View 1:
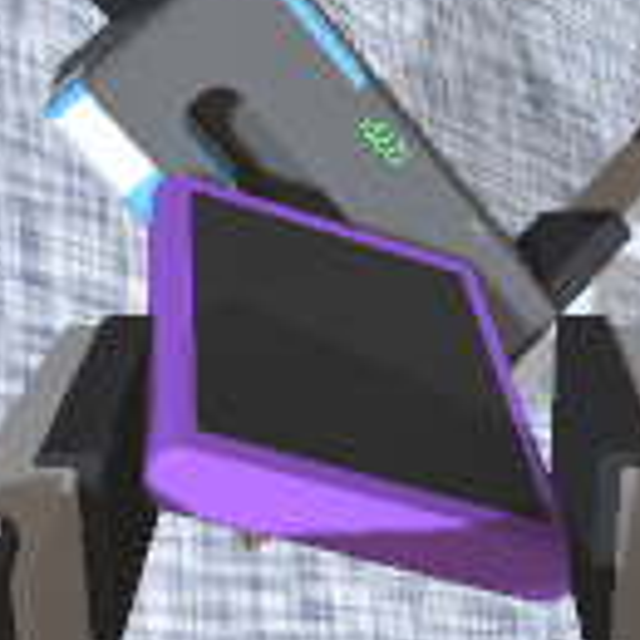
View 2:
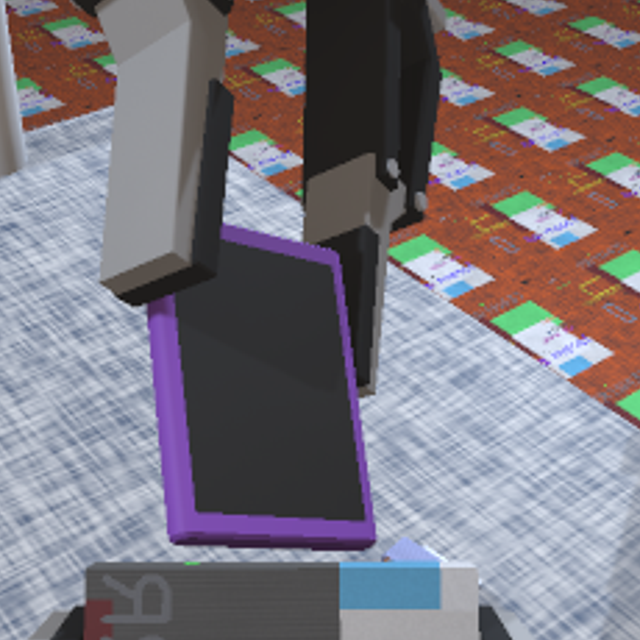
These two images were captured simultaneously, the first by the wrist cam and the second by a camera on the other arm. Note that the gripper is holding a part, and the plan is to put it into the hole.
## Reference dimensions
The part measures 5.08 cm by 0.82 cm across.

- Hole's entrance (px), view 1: [312, 228]
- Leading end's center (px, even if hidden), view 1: [316, 241]
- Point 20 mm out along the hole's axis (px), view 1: [322, 270]
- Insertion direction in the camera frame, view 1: [-0.12, -0.40, 0.91]
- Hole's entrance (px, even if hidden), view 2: [279, 575]
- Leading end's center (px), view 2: [279, 545]
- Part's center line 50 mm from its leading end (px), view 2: [254, 332]
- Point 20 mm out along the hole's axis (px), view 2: [279, 485]
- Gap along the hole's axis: 6.6 mm
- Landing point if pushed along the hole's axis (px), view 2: [279, 575]
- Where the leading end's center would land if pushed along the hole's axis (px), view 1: [313, 228]
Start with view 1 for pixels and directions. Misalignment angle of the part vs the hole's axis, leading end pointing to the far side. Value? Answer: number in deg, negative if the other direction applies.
-8
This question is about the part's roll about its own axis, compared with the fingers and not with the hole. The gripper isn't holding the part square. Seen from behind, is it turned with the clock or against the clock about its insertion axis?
It's turned with the clock.
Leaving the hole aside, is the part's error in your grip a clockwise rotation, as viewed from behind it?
Yes
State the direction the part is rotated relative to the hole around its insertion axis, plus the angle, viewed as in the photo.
counterclockwise, 30°
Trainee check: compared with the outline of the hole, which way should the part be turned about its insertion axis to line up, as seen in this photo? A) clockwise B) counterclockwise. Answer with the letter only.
A
